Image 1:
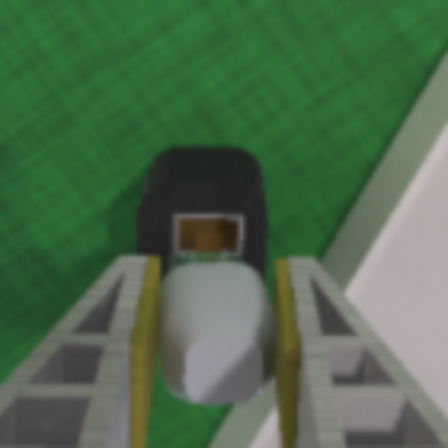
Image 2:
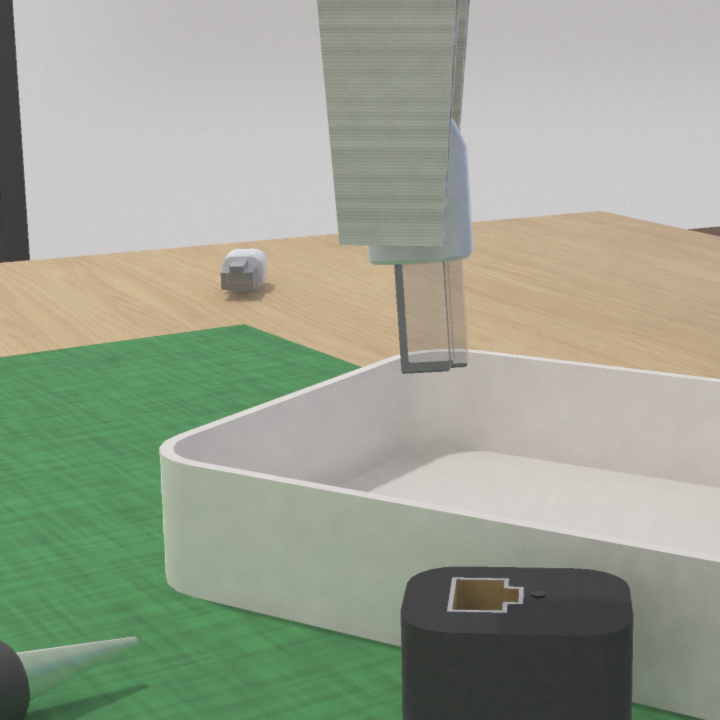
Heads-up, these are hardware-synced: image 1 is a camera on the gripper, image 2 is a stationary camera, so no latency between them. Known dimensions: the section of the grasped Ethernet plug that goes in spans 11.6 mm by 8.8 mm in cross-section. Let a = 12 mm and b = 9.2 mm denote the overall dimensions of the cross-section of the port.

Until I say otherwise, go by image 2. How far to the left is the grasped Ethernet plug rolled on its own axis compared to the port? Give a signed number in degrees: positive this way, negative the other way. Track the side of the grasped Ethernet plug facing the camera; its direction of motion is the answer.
0
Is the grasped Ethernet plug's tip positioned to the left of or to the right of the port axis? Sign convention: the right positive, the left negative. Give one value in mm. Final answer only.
-7
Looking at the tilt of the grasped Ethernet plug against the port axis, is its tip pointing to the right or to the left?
Right
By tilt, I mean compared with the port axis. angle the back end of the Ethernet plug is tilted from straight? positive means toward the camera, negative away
-6°
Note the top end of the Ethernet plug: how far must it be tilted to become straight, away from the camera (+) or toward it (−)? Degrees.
-6°
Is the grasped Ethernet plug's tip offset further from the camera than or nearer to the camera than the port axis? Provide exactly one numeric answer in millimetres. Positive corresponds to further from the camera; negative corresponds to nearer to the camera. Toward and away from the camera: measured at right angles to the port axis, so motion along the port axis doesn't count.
0
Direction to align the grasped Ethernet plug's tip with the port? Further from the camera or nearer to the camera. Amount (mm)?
0 mm
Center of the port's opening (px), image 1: (208, 234)
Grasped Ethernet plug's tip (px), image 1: (204, 272)
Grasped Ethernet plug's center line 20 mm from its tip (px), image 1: (214, 321)
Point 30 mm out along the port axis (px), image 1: (205, 301)
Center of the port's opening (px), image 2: (478, 594)
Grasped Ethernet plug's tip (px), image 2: (428, 366)
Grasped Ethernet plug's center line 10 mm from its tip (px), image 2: (424, 295)
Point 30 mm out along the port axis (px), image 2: (477, 391)
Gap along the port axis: 34 mm
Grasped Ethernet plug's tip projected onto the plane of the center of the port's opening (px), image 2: (431, 594)
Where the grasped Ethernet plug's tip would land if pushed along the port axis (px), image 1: (208, 202)
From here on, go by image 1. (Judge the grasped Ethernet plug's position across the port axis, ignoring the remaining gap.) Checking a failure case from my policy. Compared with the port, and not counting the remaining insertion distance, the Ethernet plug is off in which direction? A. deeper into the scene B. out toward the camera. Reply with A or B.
B
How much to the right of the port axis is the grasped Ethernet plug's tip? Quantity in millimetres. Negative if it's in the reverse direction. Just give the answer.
0
